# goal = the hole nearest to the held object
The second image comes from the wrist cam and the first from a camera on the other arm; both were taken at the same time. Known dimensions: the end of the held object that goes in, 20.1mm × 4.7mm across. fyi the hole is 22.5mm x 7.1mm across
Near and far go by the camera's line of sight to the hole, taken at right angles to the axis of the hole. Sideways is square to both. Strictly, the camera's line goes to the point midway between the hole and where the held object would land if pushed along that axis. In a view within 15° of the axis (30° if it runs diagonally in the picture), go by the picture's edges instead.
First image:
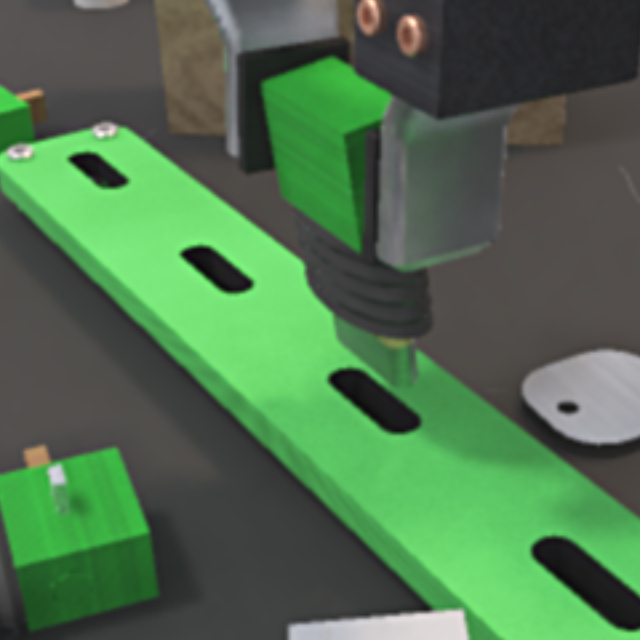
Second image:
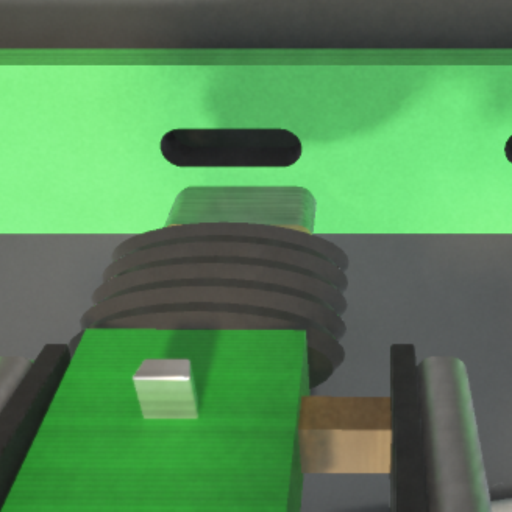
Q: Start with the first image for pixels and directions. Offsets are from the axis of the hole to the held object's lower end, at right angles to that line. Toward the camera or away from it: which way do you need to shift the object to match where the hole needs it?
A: Away
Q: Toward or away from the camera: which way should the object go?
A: Away from the camera
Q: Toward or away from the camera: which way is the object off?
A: Toward the camera
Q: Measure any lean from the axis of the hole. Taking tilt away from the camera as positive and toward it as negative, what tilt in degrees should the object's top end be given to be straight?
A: +3.1°
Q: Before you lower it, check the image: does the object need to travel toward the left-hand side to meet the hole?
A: Yes
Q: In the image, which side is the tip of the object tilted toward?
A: Right
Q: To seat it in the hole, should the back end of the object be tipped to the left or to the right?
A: right
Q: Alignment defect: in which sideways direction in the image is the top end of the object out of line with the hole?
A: Left
